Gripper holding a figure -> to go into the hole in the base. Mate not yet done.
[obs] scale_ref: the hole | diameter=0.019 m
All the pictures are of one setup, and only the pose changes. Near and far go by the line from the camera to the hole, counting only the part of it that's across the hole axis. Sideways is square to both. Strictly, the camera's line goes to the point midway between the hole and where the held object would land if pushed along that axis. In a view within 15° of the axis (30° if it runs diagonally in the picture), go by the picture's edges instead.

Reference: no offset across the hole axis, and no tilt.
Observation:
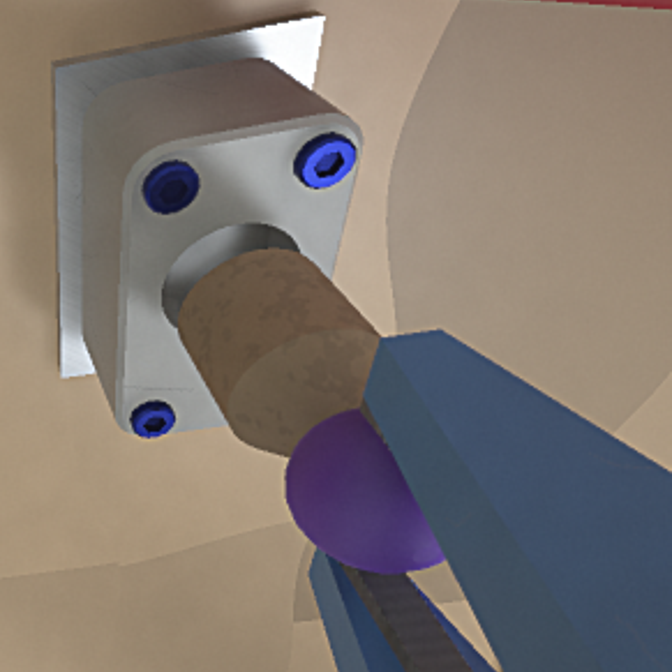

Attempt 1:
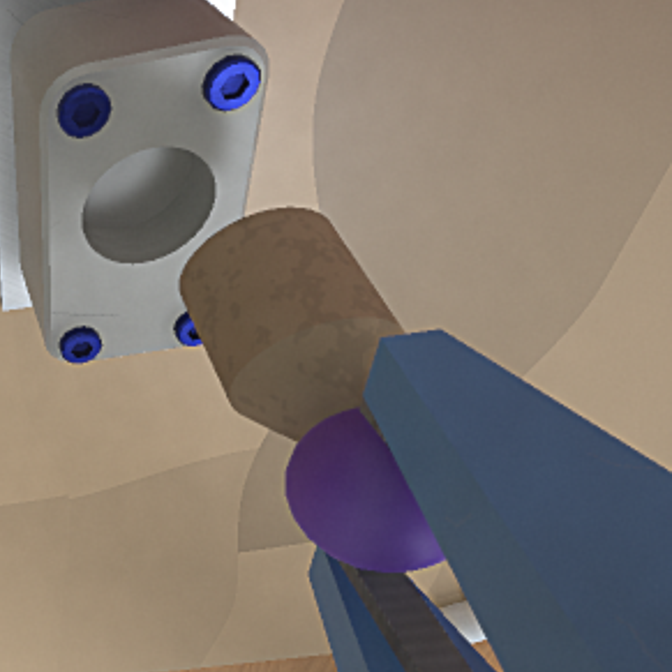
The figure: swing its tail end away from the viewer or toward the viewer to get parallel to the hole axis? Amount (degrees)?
9.6° toward
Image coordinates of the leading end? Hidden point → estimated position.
[253, 262]
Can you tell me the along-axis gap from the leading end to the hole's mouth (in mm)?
17.0

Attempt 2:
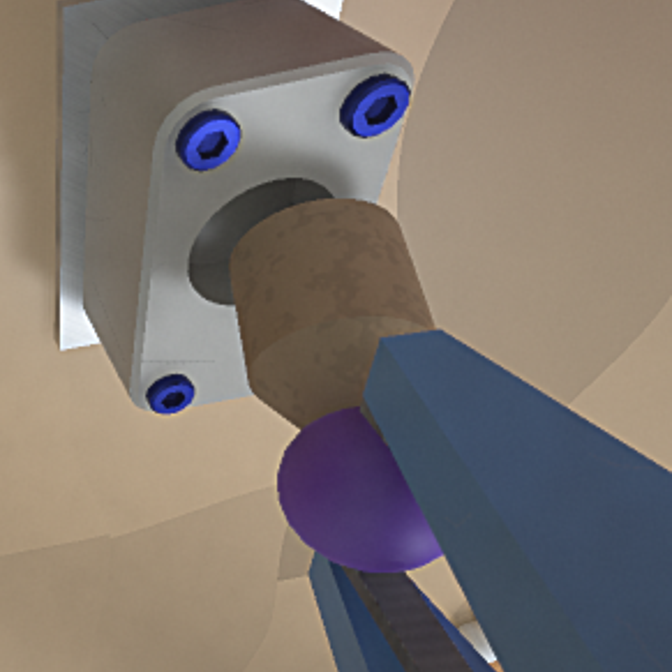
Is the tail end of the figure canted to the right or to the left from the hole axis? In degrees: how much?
19.4° left
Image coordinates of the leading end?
[310, 252]
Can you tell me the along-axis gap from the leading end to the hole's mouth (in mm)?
3.1

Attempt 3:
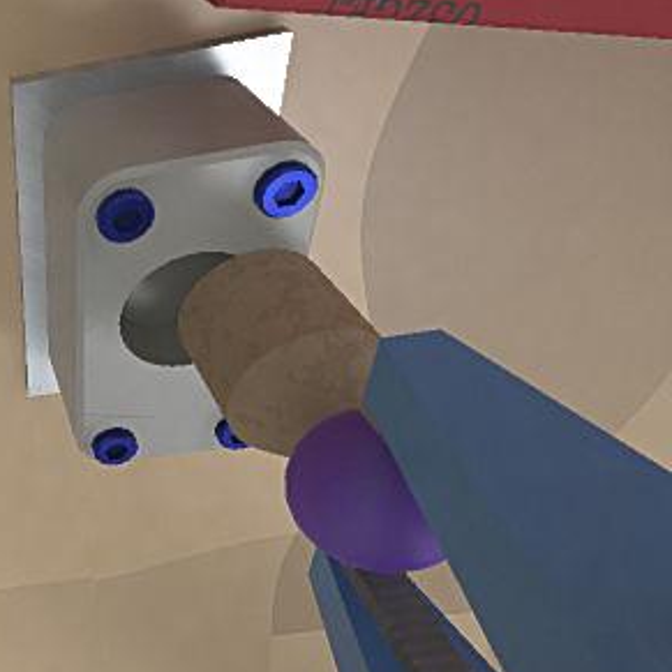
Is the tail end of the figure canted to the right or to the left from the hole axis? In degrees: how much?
0.9° right
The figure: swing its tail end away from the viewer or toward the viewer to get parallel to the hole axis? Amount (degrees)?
0.7° away
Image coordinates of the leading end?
[248, 308]
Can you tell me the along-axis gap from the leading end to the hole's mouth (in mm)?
0.3
